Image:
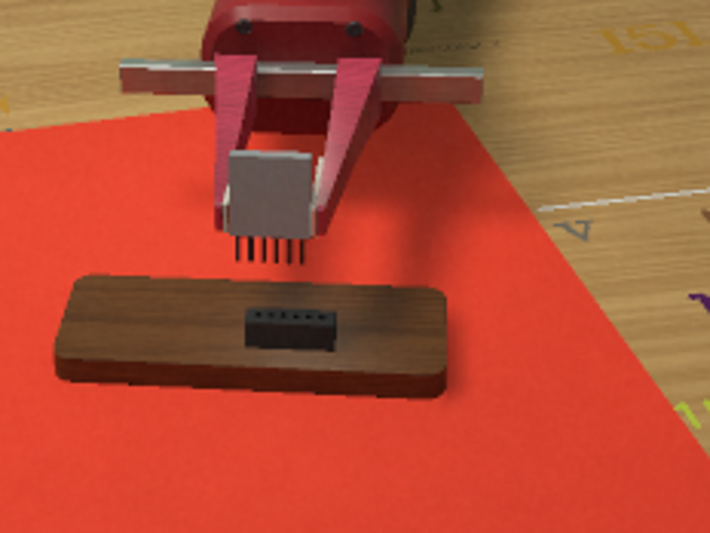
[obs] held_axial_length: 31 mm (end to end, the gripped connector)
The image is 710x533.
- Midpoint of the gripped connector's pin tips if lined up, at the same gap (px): [289, 262]
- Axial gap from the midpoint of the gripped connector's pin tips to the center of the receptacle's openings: 18 mm
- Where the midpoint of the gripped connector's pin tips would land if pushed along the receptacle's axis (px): [270, 315]
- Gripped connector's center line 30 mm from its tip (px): [270, 158]
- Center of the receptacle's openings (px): [290, 315]
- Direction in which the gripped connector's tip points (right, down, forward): [0.03, 0.94, 0.34]
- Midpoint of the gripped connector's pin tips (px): [269, 262]

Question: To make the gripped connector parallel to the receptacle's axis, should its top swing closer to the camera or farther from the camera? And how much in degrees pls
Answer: Closer, 10 degrees

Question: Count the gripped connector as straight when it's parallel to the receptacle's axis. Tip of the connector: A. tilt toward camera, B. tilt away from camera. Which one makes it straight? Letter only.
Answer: B
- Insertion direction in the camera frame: [0.06, 0.87, 0.49]
